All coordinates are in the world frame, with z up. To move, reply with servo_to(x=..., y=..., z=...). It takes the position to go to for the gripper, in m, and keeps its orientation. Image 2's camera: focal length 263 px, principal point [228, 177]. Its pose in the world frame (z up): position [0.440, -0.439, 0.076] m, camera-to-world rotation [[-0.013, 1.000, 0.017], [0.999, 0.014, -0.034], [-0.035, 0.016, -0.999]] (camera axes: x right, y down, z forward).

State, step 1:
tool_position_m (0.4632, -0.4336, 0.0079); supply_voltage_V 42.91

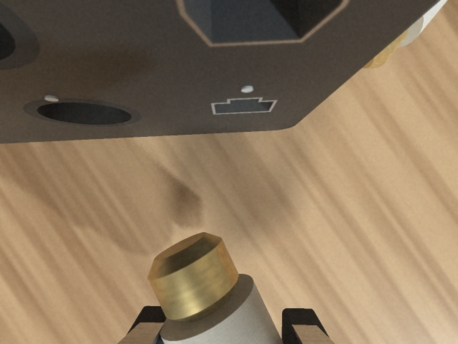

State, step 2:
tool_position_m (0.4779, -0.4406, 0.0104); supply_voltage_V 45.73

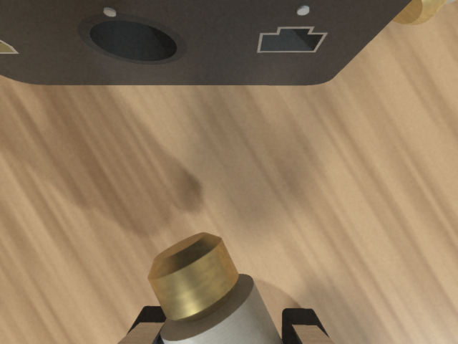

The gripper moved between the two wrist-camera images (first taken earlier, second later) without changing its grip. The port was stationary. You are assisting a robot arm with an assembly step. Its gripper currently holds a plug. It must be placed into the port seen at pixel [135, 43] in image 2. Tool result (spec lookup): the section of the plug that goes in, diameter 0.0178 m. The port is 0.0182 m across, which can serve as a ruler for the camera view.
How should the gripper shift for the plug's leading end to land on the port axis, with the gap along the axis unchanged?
servo_to(x=0.4779, y=-0.4513, z=0.0095)

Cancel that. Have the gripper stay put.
servo_to(x=0.4779, y=-0.4406, z=0.0104)

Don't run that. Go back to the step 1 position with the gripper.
servo_to(x=0.4632, y=-0.4336, z=0.0079)

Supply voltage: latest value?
45.73 V
